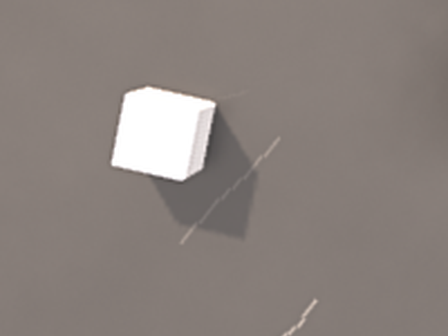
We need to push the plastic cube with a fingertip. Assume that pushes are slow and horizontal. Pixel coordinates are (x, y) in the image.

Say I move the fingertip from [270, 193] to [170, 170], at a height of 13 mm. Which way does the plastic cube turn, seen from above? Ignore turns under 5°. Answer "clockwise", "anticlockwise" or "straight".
clockwise
